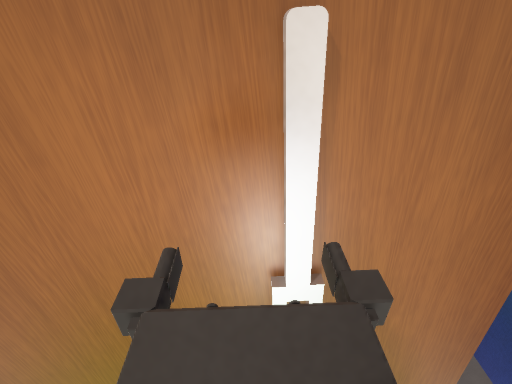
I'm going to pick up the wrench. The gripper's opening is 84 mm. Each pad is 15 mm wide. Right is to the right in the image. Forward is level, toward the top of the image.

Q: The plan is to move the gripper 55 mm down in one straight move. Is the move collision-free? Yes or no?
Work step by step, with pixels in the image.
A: Path of the gripper's tip: (252, 254) to (250, 201)
Height above the table: 82 mm to 26 mm
Nothing is in the way.
Answer: Yes

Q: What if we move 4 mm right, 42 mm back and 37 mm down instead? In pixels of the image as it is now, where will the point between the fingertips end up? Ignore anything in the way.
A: (256, 258)
